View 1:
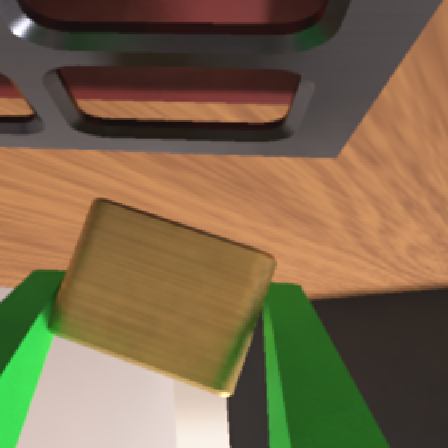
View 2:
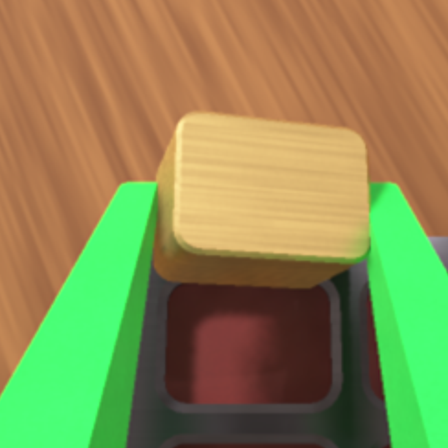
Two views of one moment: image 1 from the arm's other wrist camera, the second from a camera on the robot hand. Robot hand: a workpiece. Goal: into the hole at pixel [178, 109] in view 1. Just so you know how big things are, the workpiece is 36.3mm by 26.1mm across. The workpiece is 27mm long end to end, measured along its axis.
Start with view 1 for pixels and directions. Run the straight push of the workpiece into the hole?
No. Tilt the workpiece's rear end 15.8 degrees right, pivoting on its leading end. Move the workpiece 2.9 mm left and 22.3 mm towards the camera. Then push it straight in.

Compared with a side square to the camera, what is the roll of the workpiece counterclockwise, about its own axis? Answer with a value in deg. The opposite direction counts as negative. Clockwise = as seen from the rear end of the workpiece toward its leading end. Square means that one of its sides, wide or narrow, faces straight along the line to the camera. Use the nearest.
5.1
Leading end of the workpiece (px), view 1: (186, 235)
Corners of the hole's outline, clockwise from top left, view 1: (47, 70), (305, 75), (282, 139), (83, 133)
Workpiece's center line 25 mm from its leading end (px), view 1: (144, 354)
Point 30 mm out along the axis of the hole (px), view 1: (166, 287)
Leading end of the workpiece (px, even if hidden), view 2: (240, 224)
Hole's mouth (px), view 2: (248, 340)
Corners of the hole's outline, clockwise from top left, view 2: (167, 280), (330, 280), (333, 403), (162, 403)
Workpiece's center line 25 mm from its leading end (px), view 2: (275, 188)
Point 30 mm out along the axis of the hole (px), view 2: (246, 324)
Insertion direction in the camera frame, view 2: [0.00, 0.26, 0.96]
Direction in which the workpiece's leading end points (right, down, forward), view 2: [-0.27, 0.27, 0.92]
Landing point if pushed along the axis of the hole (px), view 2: (241, 243)
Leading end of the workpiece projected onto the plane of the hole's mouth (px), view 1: (191, 151)

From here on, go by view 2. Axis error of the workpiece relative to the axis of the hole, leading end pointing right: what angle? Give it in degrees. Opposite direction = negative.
-15.9

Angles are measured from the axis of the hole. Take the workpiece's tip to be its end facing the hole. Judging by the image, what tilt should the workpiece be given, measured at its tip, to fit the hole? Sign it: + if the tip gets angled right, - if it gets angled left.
15.9°
